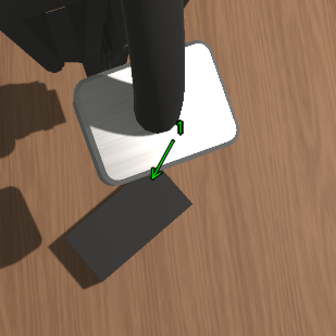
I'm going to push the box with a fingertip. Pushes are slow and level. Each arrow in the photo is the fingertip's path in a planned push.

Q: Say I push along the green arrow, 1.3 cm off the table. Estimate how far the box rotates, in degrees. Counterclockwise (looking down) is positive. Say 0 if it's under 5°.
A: 0
